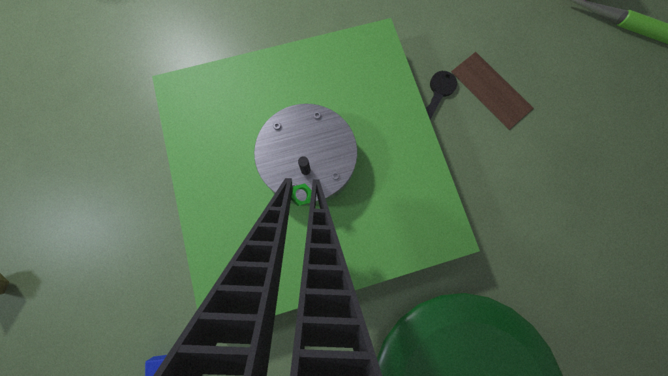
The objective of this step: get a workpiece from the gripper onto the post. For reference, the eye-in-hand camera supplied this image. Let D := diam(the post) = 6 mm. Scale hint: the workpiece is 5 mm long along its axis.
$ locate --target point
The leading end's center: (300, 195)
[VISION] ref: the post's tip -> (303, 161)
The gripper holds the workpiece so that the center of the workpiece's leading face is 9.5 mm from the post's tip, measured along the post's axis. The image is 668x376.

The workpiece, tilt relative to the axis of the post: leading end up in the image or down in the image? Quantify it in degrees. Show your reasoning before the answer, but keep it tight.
Leading end at (300, 195)
10 mm back along its center line: (304, 192)
If it were straight, that would be at (298, 191)
The difference has a component of 0.5 px down in the image
At about 2.11 px/mm, that's 0.5 / 2.11 = 0.2 mm
Its back end leans asin(0.2 / 10) = 1° that way, so its leading end points up in the image
Answer: 1° up
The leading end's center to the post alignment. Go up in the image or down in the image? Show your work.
Leading end at (300, 195), post at (303, 161)
Gap along the axis ≈ 9.5 mm
Pushed straight on, it lands at (301, 198)
Its miss has a component of 37.5 px down in the image
Scale that way ≈ 1.82 px/mm
Offset = 37.5 / 1.82 = 20.6 mm
Answer: Up
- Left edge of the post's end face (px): (297, 161)
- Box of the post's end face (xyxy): [298, 156, 308, 166]
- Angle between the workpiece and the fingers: 59°
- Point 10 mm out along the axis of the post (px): (301, 155)
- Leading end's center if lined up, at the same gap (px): (301, 156)
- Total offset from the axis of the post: 20.6 mm
